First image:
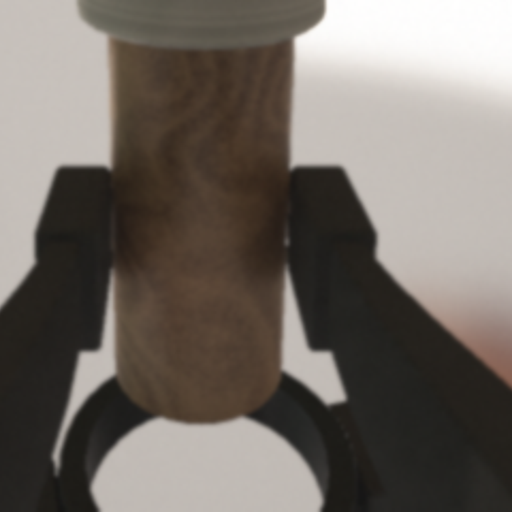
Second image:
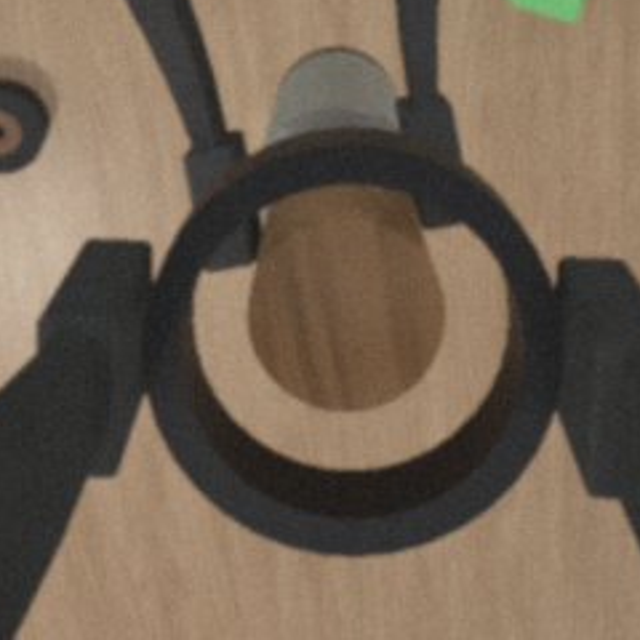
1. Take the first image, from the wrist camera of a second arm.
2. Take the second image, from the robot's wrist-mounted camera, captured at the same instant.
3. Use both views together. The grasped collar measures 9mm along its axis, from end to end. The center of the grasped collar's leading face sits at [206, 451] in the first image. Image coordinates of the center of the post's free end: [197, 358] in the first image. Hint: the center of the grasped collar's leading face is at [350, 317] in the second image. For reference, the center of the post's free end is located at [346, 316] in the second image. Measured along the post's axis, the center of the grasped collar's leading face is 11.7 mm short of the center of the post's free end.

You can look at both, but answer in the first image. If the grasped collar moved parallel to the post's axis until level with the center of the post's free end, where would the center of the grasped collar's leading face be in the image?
[207, 382]
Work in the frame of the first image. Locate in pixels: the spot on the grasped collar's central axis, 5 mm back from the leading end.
[206, 480]
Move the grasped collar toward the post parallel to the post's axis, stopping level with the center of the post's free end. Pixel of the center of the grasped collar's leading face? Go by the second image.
[348, 277]
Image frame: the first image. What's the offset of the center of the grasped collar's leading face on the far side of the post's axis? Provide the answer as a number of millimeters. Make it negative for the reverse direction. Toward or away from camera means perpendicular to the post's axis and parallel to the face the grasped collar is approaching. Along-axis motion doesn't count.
-4
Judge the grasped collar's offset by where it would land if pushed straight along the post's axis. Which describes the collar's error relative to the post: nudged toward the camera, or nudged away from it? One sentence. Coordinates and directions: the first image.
It's nudged toward the camera.
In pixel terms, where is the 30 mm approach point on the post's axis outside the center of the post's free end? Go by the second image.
[352, 452]
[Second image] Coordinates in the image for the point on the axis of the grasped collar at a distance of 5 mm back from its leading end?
[351, 337]
